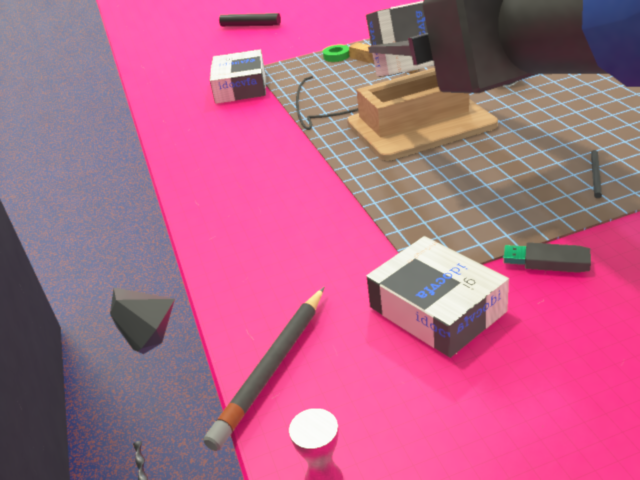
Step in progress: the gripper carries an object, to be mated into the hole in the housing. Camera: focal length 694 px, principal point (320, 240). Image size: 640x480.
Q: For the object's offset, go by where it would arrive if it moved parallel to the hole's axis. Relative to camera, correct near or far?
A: Near
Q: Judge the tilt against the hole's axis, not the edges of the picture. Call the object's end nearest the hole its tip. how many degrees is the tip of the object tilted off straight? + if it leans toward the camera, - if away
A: +20°
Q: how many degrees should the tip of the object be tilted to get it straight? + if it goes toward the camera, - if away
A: -20°
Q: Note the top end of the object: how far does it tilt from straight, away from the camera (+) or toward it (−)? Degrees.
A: 20°
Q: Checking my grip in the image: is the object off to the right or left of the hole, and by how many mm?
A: Right, 4 mm
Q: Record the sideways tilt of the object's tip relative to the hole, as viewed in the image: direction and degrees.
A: Right, 7°
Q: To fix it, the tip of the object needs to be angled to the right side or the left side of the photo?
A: It needs to be angled to the left side.
